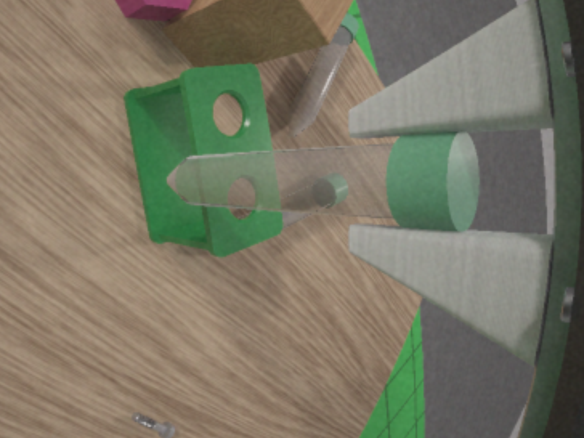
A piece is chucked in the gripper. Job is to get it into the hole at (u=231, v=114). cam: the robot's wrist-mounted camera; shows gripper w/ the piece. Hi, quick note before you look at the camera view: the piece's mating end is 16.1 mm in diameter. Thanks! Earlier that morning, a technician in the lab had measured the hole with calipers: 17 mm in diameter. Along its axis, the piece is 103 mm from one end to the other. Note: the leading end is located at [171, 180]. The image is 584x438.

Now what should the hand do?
Move the piece 22.2 mm up in the image and 32.7 mm farther from the camera. Then push it straight in.
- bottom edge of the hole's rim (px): [234, 135]
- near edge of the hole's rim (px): [215, 114]
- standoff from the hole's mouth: 1.7 mm
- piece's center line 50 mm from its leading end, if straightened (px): [273, 180]
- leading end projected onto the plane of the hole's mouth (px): [168, 180]
